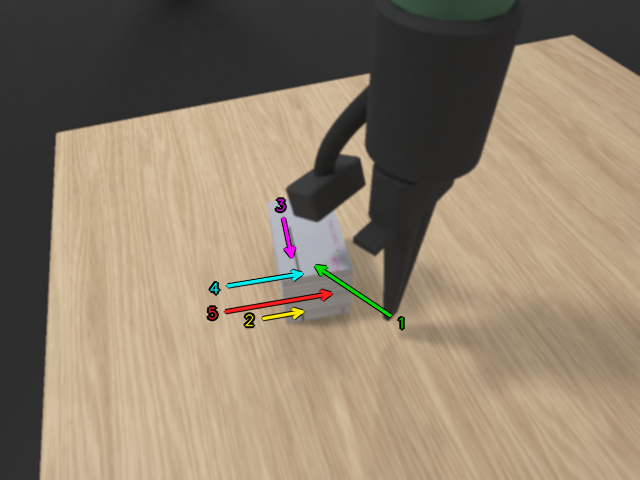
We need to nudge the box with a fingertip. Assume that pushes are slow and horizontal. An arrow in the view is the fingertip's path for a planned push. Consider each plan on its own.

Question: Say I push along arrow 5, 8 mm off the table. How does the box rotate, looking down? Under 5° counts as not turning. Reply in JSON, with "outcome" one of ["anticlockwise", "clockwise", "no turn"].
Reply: {"outcome": "anticlockwise"}

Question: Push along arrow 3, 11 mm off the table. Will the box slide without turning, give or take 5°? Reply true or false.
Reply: false

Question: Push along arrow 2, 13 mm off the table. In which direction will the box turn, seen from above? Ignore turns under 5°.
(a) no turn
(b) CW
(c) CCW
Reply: c
